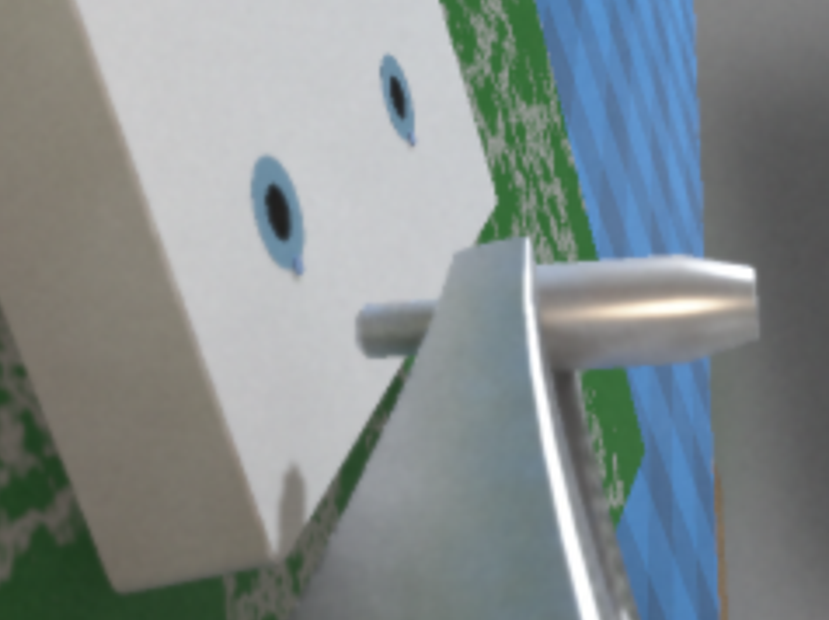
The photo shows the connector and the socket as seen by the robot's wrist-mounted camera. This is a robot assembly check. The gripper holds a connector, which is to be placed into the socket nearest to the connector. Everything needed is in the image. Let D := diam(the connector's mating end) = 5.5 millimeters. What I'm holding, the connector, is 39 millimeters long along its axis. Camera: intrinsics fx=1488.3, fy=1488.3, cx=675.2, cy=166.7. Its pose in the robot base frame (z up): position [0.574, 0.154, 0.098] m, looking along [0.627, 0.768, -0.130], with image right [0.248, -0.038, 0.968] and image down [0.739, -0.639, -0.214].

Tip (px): (360, 331)
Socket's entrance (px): (278, 212)
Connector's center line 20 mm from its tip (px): (559, 317)
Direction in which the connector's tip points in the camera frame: [-0.99, 0.08, 0.08]
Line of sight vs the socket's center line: 68°
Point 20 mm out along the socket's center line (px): (466, 170)
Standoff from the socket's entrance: 0.63 cm
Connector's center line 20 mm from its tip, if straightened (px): (553, 290)
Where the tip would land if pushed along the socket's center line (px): (301, 344)

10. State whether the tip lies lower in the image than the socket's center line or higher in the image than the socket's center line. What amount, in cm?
1.34 cm lower

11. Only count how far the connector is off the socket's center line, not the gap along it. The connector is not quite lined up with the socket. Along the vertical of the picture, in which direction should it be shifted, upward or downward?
Upward

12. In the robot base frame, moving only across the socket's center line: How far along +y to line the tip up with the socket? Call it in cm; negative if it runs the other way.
0.97

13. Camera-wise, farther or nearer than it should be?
Nearer

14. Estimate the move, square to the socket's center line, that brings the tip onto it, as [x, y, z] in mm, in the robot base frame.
[-9.4, 9.7, 0.0]

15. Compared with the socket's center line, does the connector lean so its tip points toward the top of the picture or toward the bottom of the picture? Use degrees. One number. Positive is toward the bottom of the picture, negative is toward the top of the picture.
-8

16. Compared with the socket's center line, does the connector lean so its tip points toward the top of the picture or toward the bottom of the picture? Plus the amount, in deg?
8° up

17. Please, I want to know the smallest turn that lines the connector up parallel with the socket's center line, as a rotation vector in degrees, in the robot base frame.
[-3, -8, 0]

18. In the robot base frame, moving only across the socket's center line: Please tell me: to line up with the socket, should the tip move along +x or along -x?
-x
